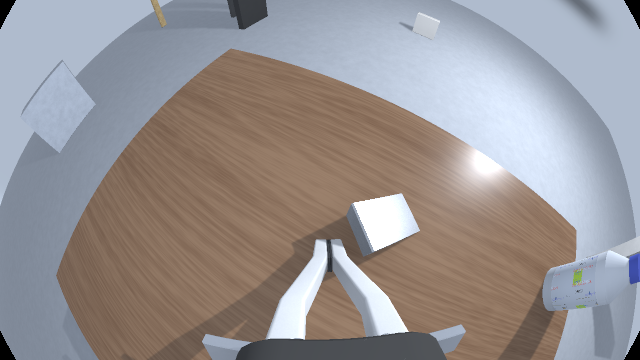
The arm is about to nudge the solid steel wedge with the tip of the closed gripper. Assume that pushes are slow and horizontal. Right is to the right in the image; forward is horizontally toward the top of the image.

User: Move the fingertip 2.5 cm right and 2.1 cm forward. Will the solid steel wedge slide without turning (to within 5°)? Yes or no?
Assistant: No
